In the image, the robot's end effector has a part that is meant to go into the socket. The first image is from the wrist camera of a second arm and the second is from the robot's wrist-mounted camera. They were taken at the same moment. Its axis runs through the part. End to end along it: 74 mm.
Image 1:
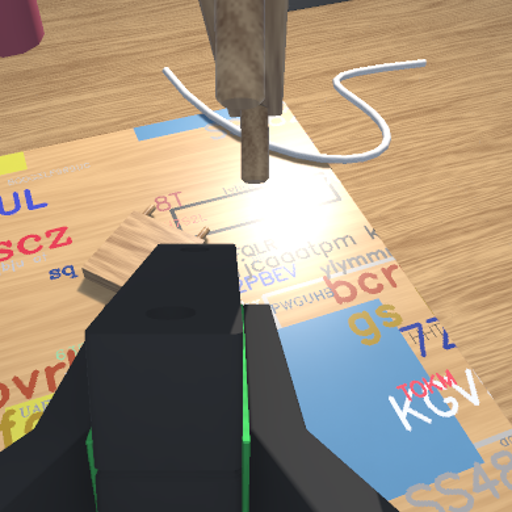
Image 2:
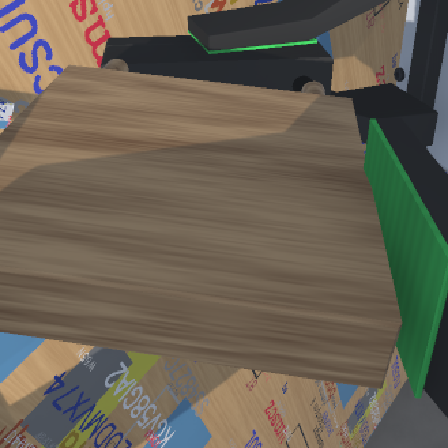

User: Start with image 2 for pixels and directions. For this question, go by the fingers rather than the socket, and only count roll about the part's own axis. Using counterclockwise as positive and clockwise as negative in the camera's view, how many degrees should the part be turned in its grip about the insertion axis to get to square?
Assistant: +5°
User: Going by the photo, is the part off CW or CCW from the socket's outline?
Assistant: It's off 5° CW.
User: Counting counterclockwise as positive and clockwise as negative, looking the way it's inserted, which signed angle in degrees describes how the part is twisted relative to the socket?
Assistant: -5°
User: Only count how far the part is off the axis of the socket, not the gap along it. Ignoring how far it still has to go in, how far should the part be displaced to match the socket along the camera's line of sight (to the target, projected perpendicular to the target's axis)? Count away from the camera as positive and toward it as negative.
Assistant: +10 mm
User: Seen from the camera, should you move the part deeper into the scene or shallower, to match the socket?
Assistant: Deeper
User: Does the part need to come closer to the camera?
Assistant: No.
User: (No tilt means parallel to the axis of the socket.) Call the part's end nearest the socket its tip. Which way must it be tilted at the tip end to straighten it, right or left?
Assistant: left
